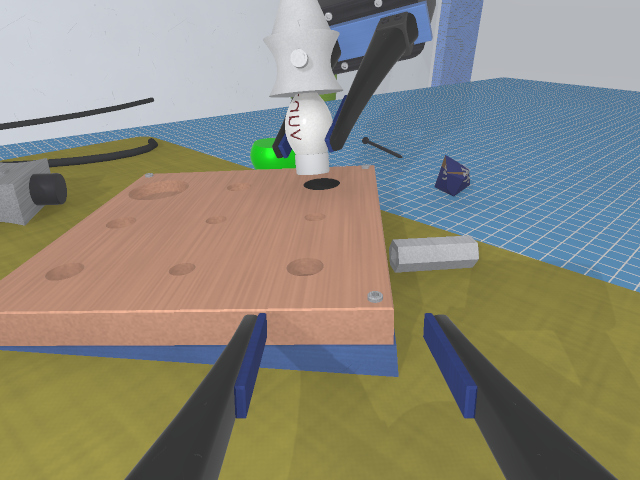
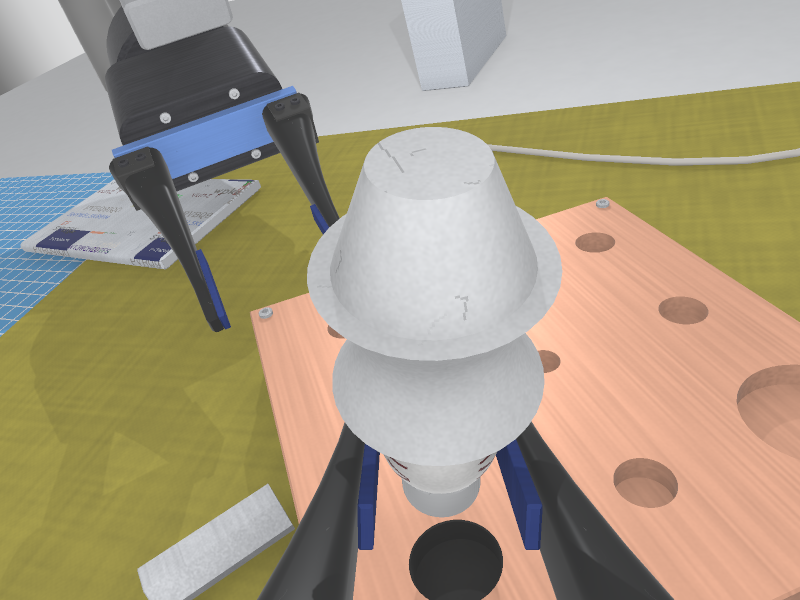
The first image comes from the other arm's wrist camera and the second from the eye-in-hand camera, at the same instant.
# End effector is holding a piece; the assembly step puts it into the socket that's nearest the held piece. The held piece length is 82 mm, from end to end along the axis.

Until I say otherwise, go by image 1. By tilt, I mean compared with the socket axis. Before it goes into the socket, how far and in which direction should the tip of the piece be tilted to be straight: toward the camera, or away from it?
11° away from the camera
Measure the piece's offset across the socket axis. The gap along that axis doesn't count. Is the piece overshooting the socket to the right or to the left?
left
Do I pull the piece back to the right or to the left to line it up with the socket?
right
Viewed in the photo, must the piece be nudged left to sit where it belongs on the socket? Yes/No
No
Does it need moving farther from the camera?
Yes.
